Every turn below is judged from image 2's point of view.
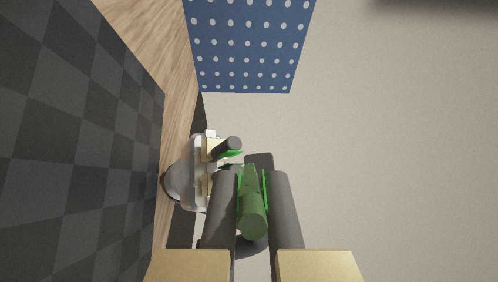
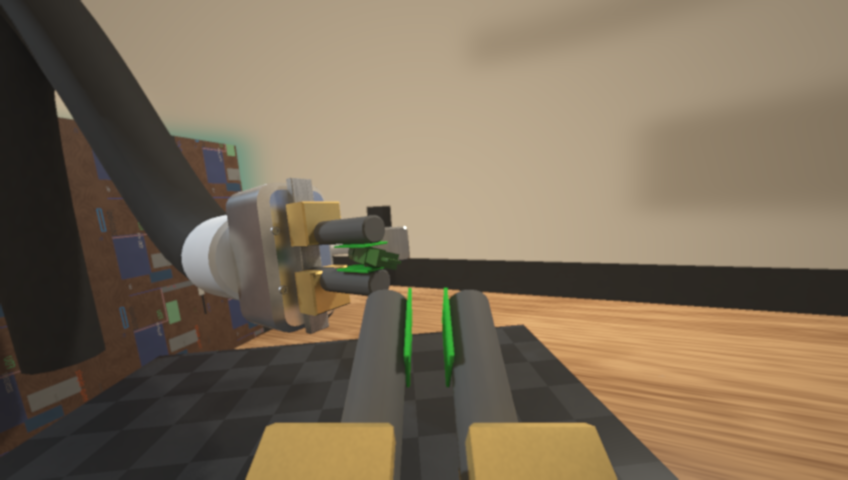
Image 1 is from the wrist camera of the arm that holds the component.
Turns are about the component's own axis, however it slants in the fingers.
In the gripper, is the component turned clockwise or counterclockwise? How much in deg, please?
18.6° clockwise
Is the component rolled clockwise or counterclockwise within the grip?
Clockwise
